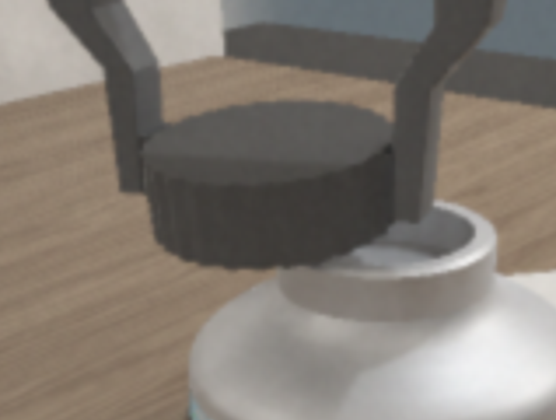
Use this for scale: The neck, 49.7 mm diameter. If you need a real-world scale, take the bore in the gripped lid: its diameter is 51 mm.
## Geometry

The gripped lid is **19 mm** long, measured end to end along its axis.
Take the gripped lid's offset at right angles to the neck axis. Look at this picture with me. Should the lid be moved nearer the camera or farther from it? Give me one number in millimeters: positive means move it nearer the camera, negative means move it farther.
+5.7 mm
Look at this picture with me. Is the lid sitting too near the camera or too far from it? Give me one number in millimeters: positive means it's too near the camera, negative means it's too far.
-5.7 mm
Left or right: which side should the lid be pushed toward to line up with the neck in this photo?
right
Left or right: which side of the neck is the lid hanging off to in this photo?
left
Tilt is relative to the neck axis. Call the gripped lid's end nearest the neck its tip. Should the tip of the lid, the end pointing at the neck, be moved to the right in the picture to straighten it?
No
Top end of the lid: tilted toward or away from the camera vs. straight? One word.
toward
